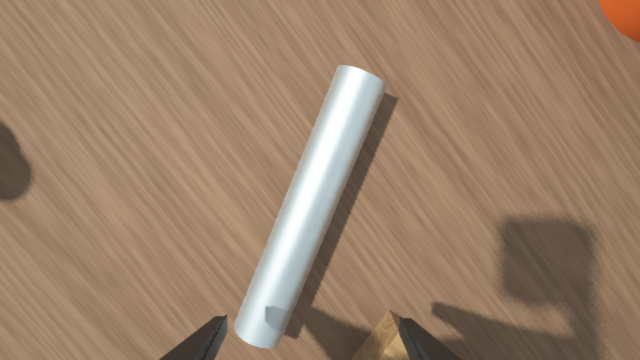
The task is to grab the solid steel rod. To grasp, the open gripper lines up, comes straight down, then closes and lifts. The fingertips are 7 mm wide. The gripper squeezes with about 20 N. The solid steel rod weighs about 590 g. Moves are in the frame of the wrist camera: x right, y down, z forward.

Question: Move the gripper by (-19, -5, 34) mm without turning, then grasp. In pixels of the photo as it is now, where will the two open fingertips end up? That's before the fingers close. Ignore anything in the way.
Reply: (207, 286) and (347, 288)

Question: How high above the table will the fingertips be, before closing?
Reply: 21 mm

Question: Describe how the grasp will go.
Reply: It slips out of the fingers as they lift.

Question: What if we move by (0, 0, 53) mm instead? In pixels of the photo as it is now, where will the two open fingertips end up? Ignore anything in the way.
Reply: (251, 285) and (378, 287)
